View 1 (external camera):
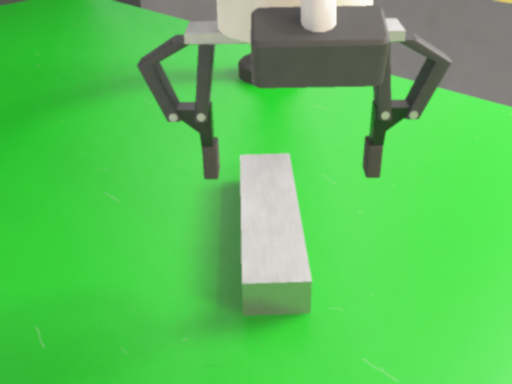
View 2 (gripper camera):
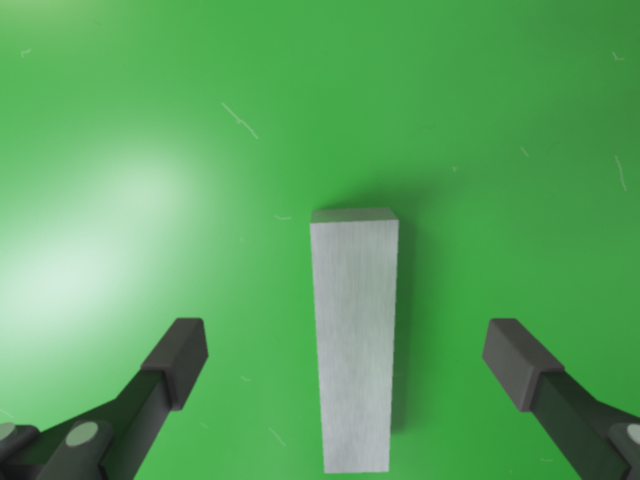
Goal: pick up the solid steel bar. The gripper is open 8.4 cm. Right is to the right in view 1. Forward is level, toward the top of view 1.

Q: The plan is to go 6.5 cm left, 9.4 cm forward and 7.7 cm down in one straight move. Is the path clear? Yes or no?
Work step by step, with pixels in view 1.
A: Path of the gripper's tip: (291, 172) to (201, 204)
Height above the table: 9.3 cm to 1.6 cm
After 12.1 cm, a finger hits the solid steel bar at (266, 205).
Answer: No
